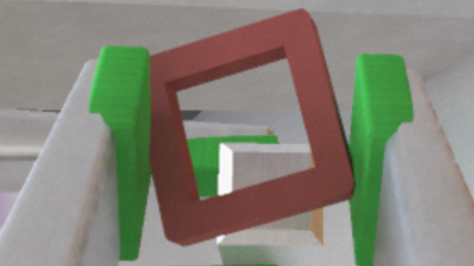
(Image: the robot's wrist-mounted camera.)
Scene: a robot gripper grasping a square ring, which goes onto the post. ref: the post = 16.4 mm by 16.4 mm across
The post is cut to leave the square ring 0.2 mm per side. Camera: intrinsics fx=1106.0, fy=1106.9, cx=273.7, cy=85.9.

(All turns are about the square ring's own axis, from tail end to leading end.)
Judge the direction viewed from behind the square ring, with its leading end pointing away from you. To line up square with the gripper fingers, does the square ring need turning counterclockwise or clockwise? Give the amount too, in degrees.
clockwise, 15°
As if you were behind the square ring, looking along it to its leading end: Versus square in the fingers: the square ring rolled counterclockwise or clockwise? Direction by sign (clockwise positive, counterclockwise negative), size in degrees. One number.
-15
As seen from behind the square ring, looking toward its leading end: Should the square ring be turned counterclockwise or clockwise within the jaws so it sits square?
clockwise
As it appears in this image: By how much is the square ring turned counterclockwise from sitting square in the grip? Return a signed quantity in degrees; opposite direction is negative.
15
